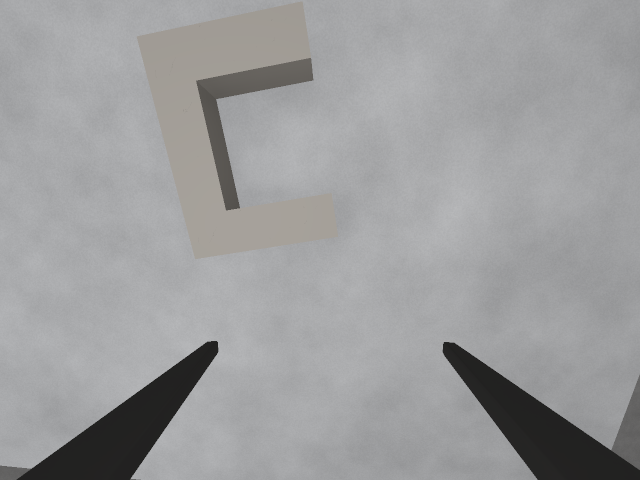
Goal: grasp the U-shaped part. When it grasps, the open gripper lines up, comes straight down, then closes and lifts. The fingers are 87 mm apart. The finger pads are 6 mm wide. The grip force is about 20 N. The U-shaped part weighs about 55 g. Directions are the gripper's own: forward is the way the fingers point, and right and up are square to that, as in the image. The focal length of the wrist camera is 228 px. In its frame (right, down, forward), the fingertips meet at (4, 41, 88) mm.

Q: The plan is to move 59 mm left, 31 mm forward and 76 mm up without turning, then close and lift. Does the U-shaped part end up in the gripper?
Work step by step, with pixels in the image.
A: Open fingertips: (111, 161) and (293, 158)
Their height above the table: 6 mm
Way in: clear.
The fingers overlap it by 11 mm from their tips.
Width at the pads: 19 mm
Once gripped, the pads press on it about 10° from head-on.
Weight: about 55 g
Center of mass: (236, 149), 18 mm horizontally from the middle of where it's gripped
The pads can hold that.
Answer: Yes.

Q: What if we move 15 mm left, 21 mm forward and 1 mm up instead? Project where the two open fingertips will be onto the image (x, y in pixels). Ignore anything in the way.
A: (208, 317) and (388, 317)

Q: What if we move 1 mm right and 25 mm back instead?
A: (180, 402) and (492, 405)
